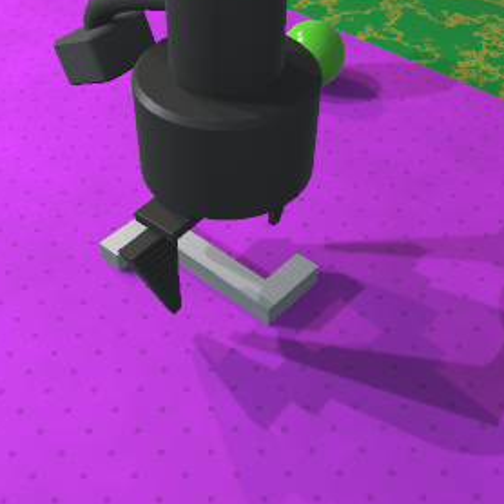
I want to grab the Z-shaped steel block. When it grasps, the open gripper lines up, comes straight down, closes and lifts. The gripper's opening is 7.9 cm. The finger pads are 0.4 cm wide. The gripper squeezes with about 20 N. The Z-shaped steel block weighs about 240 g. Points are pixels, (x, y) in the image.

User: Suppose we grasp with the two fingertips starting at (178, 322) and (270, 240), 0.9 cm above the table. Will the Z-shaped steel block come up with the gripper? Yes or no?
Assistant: Yes
